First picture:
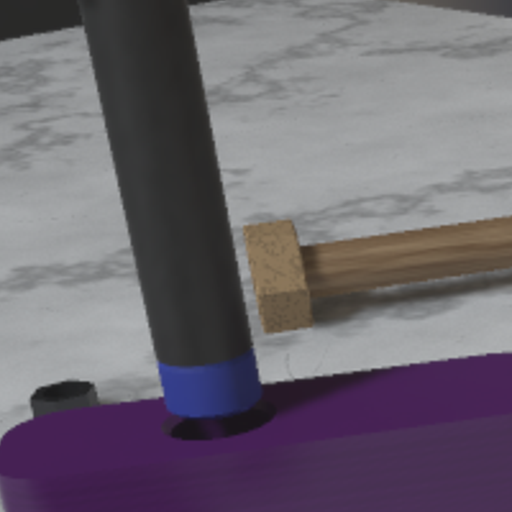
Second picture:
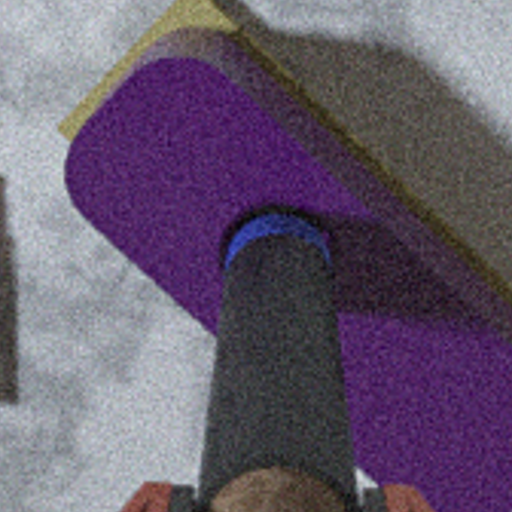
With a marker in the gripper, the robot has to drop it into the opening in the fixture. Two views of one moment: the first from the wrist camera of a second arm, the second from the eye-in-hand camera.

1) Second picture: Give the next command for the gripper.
It's lined up and straight, so slide it straight in.
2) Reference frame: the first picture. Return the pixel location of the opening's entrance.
(219, 418)
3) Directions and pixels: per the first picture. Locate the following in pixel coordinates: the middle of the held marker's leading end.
(215, 404)
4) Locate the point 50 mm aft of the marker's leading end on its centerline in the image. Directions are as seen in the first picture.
(153, 99)
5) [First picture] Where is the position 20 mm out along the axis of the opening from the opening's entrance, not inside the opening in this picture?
(195, 302)
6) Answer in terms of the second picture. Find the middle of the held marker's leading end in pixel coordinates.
(278, 262)
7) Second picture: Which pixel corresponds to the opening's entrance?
(278, 257)
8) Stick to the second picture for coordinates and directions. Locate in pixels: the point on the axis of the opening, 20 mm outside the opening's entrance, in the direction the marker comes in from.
(278, 304)
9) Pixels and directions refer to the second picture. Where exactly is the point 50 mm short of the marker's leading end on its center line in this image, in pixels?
(277, 413)
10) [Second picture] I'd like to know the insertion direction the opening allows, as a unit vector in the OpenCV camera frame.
[0.03, -0.22, 0.98]
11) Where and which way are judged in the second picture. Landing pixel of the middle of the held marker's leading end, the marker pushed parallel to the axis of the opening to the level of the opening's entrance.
(278, 257)
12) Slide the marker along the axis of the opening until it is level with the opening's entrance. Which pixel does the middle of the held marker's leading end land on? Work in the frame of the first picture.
(218, 418)
